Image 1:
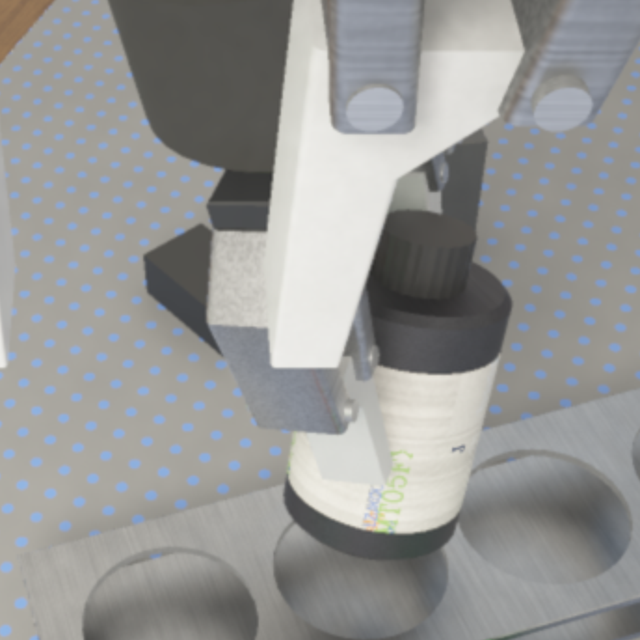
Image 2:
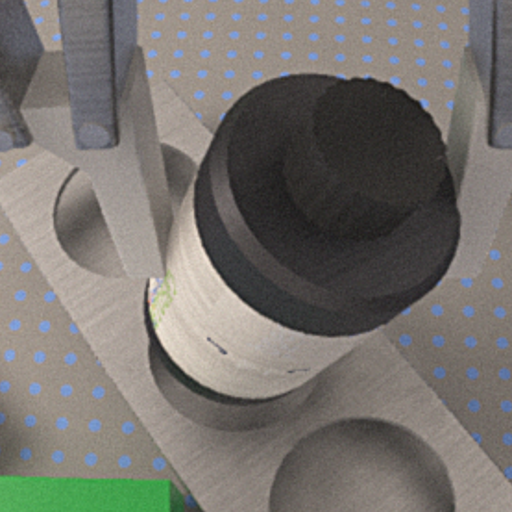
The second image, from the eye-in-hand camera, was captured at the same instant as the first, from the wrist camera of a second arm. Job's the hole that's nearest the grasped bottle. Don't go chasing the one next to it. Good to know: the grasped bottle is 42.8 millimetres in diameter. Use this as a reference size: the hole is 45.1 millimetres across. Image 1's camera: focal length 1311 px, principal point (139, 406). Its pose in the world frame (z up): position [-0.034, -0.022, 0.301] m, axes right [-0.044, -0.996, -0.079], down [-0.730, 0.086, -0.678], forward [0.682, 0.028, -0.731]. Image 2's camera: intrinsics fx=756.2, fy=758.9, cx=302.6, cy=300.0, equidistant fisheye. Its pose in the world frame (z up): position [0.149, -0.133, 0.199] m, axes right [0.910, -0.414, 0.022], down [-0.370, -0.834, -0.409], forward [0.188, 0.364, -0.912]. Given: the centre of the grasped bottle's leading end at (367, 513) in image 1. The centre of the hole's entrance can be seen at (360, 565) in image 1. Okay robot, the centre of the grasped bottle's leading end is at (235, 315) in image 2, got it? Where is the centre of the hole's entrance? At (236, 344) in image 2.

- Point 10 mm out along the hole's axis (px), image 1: (361, 541)
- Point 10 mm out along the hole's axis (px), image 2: (233, 330)
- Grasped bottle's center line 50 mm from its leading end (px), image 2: (315, 218)
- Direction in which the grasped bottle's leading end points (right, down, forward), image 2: [-0.35, 0.34, 0.87]
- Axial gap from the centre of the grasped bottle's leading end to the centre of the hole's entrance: 20.6 mm
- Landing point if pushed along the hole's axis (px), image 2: (240, 347)
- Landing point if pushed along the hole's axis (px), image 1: (363, 562)
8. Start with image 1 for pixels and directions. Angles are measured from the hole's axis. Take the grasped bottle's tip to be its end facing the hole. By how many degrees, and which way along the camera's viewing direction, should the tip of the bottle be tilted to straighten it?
18° away from the camera
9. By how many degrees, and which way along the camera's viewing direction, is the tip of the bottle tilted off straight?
18° toward the camera
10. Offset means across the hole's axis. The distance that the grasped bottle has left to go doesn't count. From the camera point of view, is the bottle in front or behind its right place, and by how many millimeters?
Behind, 0.8 mm
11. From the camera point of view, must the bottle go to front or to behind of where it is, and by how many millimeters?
To front, 0.8 mm
